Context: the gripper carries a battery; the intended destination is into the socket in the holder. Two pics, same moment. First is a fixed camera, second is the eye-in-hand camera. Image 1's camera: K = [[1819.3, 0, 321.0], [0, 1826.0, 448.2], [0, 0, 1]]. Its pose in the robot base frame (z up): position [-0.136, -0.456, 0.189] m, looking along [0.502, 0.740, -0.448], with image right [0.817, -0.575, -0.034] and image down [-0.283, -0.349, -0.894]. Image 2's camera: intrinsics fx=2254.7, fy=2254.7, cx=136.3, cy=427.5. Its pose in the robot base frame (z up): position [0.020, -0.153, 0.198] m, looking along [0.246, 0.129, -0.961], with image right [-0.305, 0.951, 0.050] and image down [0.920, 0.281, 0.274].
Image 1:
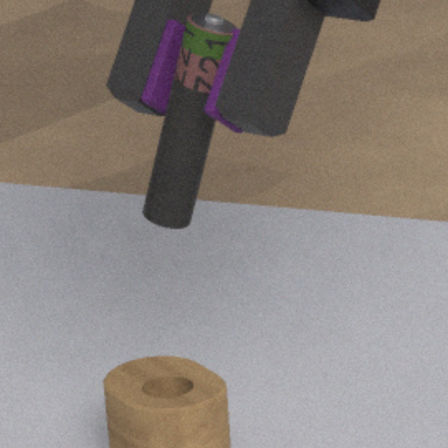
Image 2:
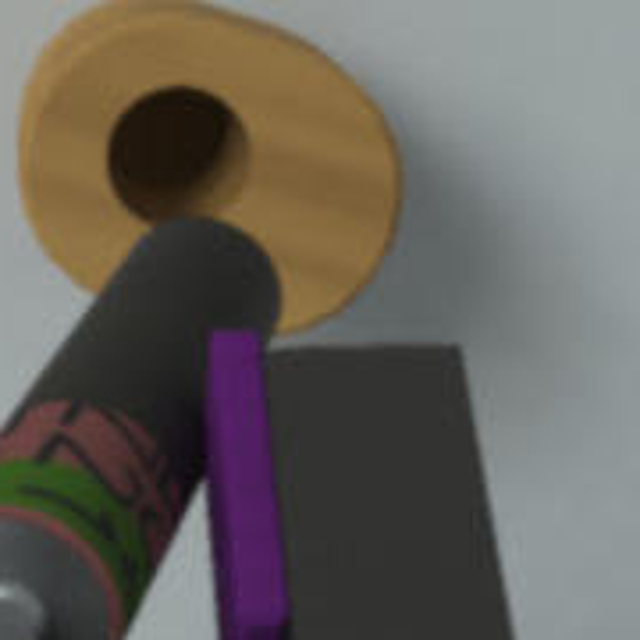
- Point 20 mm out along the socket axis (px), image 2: (198, 204)
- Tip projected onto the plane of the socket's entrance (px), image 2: (163, 188)
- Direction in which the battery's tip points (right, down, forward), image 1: [-0.26, 0.83, 0.49]
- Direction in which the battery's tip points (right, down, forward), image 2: [0.22, -0.38, 0.90]
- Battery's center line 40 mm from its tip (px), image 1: (208, 41)
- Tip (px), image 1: (166, 218)
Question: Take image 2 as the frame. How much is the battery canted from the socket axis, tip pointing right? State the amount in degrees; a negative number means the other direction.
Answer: +16
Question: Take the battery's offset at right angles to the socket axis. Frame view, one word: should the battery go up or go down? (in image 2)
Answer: up
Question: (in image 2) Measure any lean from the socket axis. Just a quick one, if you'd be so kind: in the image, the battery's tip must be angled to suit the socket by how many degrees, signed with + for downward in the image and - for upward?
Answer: +7°
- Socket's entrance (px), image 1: (167, 387)
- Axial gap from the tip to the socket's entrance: 38.7 mm
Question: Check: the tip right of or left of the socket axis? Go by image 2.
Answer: Left
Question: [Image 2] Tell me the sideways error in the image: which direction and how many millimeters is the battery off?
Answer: Left, 1.2 mm
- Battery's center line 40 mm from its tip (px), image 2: (32, 575)
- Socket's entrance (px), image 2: (178, 158)
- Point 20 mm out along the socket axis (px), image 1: (161, 303)
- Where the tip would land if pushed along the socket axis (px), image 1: (178, 384)
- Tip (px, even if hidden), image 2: (201, 294)
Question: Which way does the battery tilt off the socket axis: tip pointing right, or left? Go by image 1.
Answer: Left
